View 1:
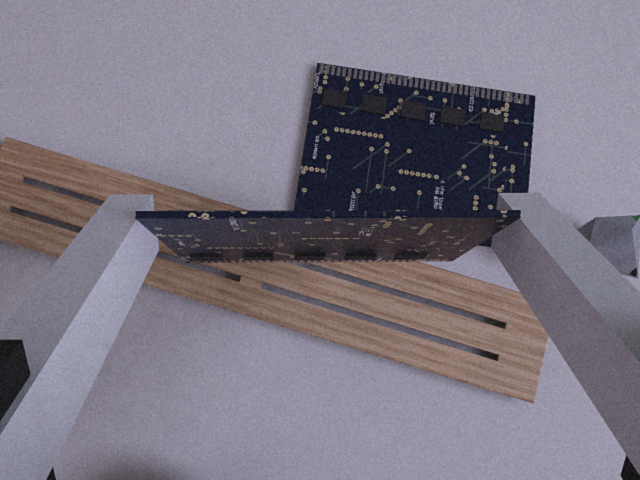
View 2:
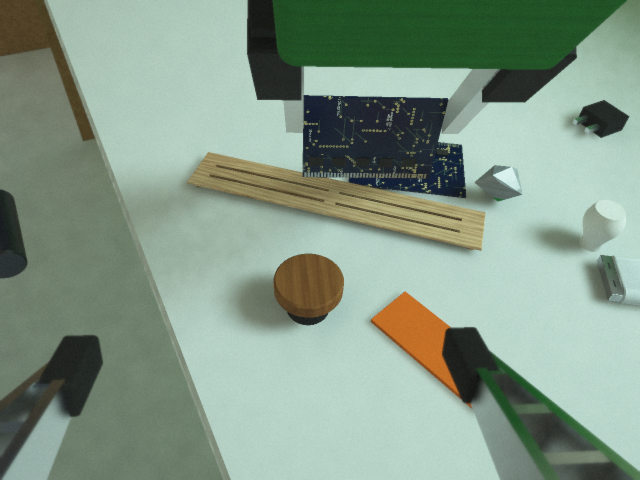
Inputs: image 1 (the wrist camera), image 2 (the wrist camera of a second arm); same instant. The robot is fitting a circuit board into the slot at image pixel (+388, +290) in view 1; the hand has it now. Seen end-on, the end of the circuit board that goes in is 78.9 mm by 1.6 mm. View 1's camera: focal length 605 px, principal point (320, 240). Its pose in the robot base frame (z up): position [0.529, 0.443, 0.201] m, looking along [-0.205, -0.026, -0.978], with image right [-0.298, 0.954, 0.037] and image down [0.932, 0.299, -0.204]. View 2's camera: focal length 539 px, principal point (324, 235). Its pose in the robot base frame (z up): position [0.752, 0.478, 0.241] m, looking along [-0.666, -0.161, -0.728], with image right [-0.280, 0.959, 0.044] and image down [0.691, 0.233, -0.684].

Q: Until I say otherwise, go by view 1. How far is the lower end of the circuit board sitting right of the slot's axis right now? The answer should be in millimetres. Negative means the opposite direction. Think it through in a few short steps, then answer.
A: Leading end at (320, 259), slot at (388, 290)
Gap along the axis ≈ 17.7 mm
Pushed straight in, it lands at (318, 269)
Its miss has a component of 69.6 px left
Scale that way ≈ 3.07 px/mm
Offset = 69.6 / 3.07 = 22.7 mm
So: -22.7

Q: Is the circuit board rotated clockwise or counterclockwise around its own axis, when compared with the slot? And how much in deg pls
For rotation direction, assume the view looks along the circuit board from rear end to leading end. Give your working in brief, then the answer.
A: Across its leading end, its midline runs from (192, 260) to (446, 259)
Matched to the slot, that would run from (199, 222) to (442, 296)
So it's rolled about 17° counterclockwise
So: 17 degrees counterclockwise

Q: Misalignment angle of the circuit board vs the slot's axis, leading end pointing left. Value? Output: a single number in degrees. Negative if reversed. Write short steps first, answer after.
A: Leading end at (320, 259)
50 mm back along its center line: (328, 222)
If it were straight, that would be at (328, 219)
The difference has a component of 0.3 px left
At about 4.62 px/mm, that's 0.3 / 4.62 = 0.1 mm
Its rear end leans asin(0.1 / 50) = 0° that way
So: 0

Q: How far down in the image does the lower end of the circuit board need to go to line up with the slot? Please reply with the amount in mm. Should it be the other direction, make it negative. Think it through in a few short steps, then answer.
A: Leading end at (320, 259), slot at (388, 290)
Gap along the axis ≈ 17.7 mm
Pushed straight in, it lands at (318, 269)
Its miss has a component of 20.7 px up in the image
Scale that way ≈ 3.05 px/mm
Offset = 20.7 / 3.05 = 6.8 mm
So: 6.8

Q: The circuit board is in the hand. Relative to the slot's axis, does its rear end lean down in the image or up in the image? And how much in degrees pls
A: 1 degree down

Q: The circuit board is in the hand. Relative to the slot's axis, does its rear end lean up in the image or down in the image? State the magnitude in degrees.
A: 1 degree down
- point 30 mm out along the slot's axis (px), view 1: (404, 276)
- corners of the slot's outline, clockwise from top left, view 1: (276, 252), (503, 321), (501, 328), (274, 258)
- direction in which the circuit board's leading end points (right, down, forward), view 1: [-0.04, 0.19, 0.98]
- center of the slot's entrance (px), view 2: (399, 206)
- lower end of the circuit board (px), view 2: (365, 177)
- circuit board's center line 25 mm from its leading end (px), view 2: (370, 145)
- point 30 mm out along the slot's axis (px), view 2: (406, 169)
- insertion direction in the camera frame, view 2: [-0.04, 0.68, 0.73]
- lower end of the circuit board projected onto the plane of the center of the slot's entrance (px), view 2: (363, 198)

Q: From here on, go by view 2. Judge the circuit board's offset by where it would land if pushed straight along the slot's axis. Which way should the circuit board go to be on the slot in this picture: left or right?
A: right

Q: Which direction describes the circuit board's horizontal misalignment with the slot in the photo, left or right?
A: Left
